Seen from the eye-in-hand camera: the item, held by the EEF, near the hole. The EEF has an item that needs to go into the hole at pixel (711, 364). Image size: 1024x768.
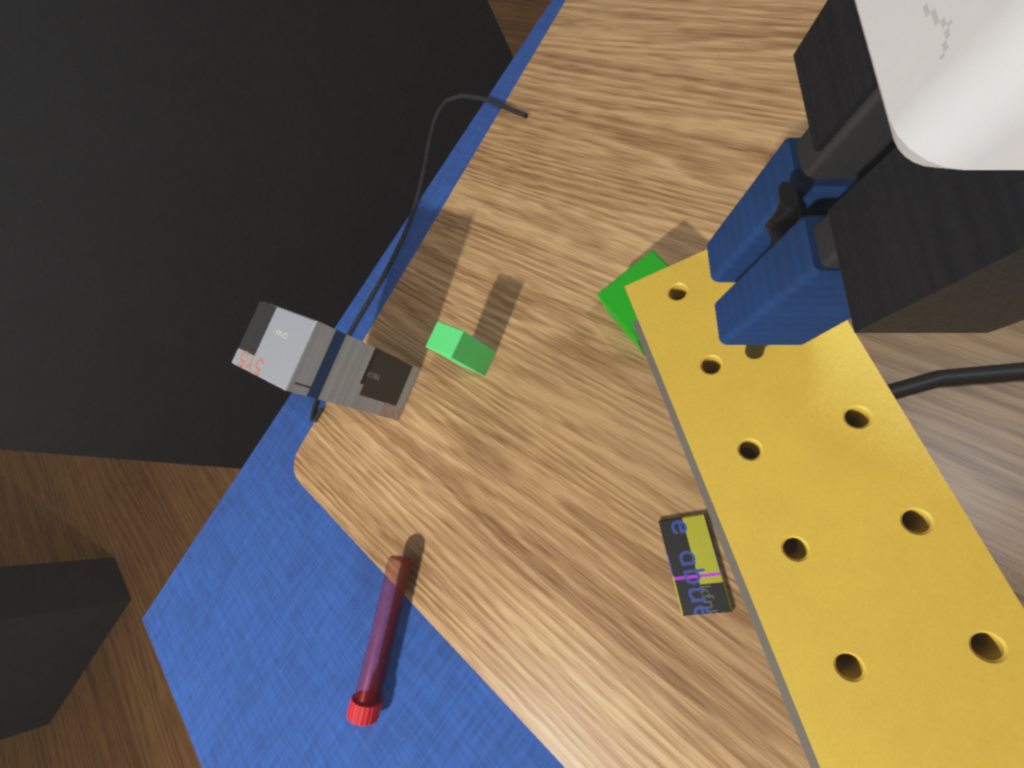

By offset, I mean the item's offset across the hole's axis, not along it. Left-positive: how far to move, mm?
11 mm
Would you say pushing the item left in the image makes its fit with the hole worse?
No
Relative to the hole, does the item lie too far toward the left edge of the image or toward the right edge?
It lies too far toward the right edge.
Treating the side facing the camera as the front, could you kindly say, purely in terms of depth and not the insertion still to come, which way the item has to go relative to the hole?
Toward the front
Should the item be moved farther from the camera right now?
No
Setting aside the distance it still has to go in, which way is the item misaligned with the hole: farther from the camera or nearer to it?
Farther
